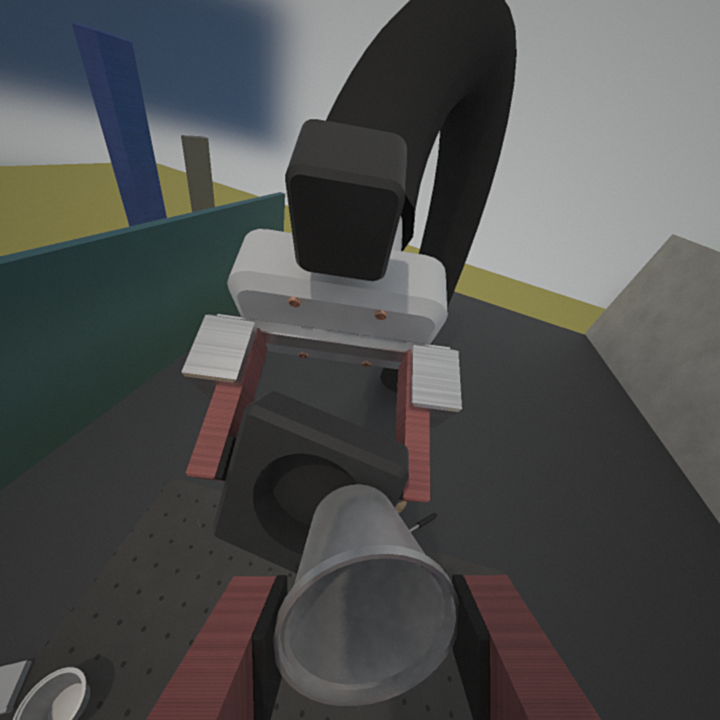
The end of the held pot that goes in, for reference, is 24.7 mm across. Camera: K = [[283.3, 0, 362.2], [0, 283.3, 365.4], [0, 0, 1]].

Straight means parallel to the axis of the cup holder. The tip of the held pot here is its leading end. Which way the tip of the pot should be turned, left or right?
It should be turned to the right.
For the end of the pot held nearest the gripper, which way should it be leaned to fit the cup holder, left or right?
left
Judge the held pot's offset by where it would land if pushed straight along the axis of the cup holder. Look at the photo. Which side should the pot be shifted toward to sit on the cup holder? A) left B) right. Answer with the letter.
A
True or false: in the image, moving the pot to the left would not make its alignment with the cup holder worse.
True
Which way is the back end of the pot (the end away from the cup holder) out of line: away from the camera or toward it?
Toward it
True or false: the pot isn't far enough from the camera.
True
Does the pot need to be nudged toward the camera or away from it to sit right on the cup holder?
Away from it
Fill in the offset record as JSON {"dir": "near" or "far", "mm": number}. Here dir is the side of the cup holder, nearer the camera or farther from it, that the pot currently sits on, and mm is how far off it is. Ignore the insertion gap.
{"dir": "near", "mm": 5.3}
